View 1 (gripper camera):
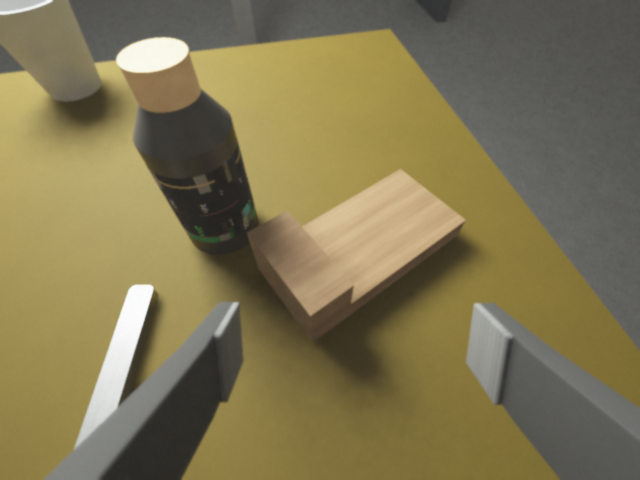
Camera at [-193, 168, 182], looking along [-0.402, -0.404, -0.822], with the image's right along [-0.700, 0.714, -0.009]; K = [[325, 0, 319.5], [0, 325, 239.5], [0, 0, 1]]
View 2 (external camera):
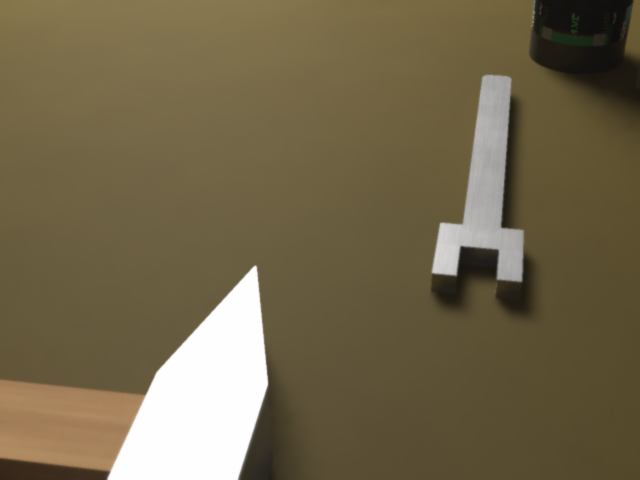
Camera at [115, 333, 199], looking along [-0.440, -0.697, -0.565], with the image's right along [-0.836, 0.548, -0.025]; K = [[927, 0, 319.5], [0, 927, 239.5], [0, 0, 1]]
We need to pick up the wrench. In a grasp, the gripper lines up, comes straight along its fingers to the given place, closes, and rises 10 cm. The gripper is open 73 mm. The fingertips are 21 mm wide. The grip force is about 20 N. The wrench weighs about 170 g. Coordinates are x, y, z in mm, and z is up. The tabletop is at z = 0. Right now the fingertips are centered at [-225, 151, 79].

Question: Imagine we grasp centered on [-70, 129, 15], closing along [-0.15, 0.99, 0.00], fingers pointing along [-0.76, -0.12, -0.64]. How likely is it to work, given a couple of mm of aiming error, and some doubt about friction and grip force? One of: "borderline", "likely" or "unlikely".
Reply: unlikely
